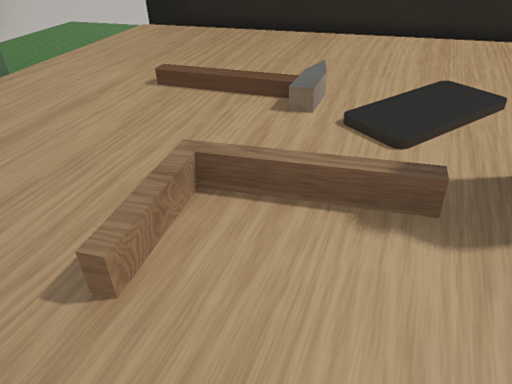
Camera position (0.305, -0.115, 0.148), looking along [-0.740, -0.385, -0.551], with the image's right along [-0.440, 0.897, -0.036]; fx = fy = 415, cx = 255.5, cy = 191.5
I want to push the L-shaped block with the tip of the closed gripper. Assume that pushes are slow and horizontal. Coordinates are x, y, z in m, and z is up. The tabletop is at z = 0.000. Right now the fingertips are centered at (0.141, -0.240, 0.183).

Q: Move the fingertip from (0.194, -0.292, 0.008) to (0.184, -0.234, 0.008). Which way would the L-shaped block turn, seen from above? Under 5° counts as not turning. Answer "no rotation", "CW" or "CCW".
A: CCW
